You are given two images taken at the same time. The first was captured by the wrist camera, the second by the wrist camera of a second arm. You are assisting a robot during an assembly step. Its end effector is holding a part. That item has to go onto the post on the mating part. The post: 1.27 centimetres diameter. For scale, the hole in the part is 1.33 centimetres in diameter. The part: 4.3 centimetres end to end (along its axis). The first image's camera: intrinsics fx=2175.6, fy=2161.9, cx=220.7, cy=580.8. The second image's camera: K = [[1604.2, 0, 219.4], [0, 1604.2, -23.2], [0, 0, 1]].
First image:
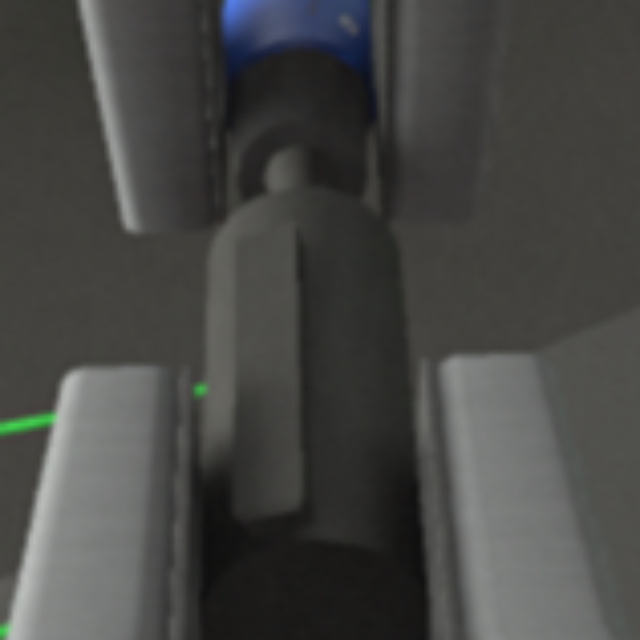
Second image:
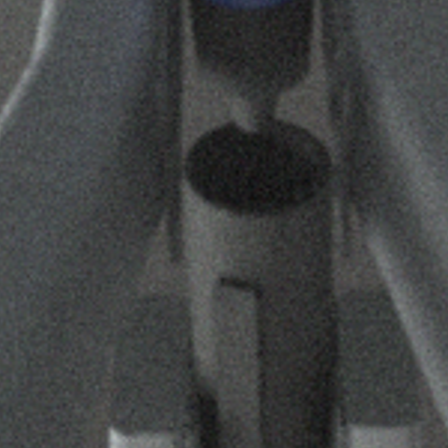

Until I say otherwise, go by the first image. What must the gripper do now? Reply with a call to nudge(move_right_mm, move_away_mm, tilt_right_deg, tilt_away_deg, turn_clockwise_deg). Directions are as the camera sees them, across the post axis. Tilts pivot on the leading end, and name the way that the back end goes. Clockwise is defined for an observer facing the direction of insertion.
nudge(0.0, 0.0, 0, 0, 0)
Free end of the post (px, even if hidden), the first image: x=303, y=225
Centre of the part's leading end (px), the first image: x=304, y=267
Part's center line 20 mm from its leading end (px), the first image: x=309, y=417
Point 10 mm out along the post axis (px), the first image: x=305, y=294
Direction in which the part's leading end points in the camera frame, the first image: [0.01, -0.68, 0.73]
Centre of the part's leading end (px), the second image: x=257, y=164
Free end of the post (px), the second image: x=255, y=120
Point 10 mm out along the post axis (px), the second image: x=257, y=192
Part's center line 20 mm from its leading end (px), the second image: x=261, y=298
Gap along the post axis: 6.1 mm
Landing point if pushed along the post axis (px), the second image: x=255, y=120
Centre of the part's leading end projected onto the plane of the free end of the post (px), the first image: x=303, y=225
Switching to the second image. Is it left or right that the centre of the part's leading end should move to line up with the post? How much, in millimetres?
0.0 mm
